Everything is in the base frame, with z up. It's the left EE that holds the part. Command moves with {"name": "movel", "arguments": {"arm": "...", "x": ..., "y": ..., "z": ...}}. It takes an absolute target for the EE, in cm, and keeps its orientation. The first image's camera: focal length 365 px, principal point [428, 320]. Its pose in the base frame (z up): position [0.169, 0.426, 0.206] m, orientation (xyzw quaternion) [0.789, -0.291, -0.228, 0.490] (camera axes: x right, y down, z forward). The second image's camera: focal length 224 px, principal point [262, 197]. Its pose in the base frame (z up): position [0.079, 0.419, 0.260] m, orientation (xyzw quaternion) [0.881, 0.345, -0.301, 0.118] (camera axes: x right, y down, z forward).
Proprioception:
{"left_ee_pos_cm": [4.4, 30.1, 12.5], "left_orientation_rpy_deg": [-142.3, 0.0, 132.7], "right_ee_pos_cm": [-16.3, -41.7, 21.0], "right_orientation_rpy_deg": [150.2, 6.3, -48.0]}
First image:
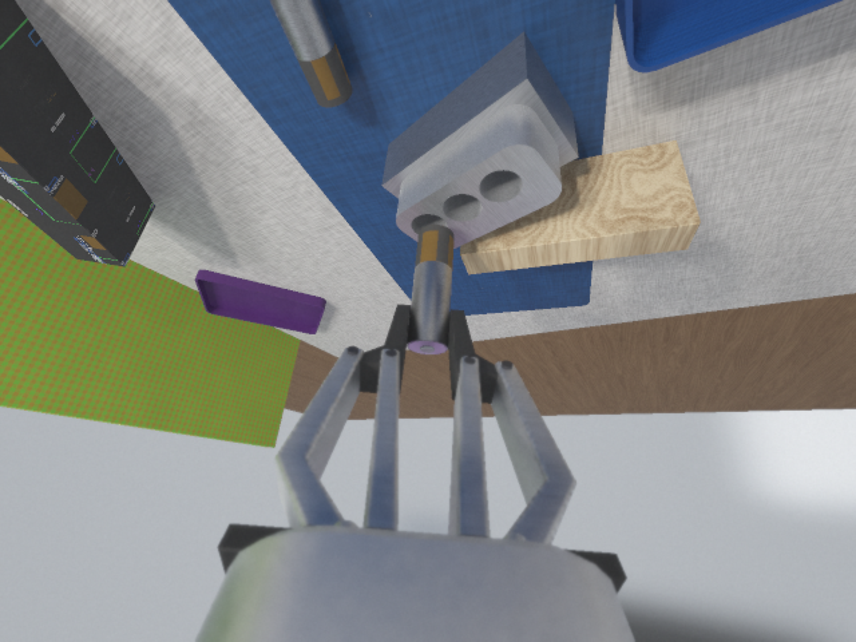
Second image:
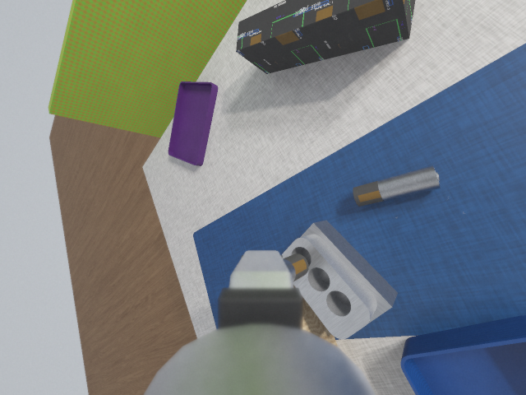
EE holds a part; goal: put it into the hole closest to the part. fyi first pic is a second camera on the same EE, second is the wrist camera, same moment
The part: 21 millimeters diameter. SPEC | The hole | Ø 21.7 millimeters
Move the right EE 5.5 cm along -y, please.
{"name": "movel", "arguments": {"arm": "right", "x": -16.3, "y": -47.2, "z": 21.0}}
